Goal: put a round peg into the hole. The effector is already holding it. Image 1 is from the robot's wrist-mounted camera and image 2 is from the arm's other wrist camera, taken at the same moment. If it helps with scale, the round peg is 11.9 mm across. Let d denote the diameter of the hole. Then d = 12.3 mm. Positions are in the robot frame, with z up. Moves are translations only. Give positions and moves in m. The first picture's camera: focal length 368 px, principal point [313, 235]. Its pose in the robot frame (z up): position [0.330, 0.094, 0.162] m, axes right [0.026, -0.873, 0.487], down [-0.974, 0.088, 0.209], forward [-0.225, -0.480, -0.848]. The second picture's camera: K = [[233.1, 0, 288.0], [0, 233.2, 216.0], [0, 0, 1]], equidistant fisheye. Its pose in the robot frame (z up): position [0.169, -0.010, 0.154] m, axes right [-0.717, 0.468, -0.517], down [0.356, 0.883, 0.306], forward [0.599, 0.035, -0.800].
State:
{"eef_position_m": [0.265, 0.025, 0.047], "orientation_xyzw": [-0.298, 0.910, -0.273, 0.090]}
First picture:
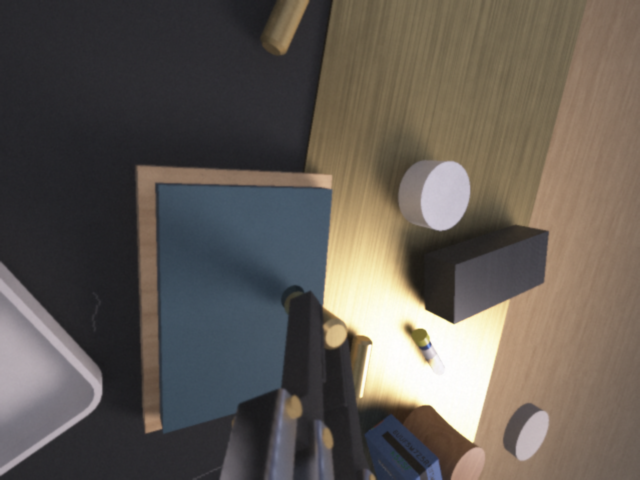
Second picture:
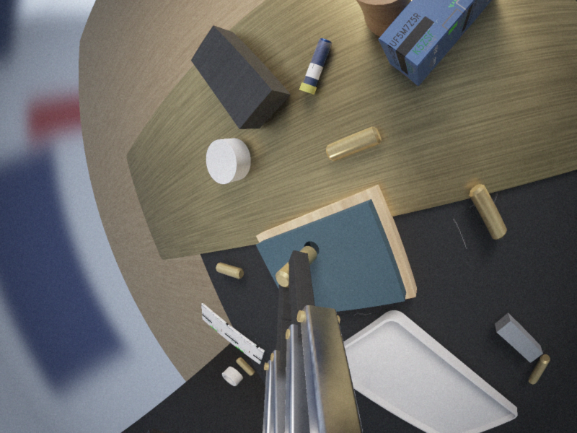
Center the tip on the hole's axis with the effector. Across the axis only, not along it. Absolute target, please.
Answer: [0.266, 0.024, 0.047]
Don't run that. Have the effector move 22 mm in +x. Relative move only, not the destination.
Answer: [0.022, 0.000, 0.000]
